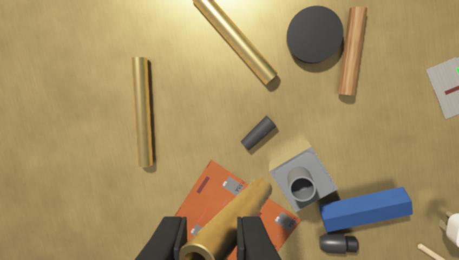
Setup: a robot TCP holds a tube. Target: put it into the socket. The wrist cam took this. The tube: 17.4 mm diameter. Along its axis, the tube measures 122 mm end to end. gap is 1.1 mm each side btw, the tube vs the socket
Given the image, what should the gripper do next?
Tilt the tube's tail end 9° right and 6° away from the camera, pivoting on its tip. Shift the tube 33.2 mm right and 13.2 mm away from the camera. Then guide it straight in.

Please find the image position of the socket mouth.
[302, 188]

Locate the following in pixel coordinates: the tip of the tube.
[261, 188]

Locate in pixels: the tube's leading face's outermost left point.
[250, 189]

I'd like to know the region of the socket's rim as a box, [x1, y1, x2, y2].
[290, 178, 313, 199]

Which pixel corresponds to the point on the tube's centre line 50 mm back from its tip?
[244, 208]

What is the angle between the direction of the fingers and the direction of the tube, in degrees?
21°

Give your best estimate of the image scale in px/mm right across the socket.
1.2

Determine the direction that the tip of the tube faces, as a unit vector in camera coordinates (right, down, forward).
[0.31, -0.06, 0.95]

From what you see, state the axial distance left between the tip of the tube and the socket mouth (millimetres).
30.7 mm

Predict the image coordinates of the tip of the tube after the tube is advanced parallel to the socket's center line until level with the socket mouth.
[262, 176]

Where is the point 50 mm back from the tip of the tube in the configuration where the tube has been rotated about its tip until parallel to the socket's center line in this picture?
[257, 216]

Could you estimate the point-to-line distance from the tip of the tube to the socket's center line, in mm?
35.7 mm

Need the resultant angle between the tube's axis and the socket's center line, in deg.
11°
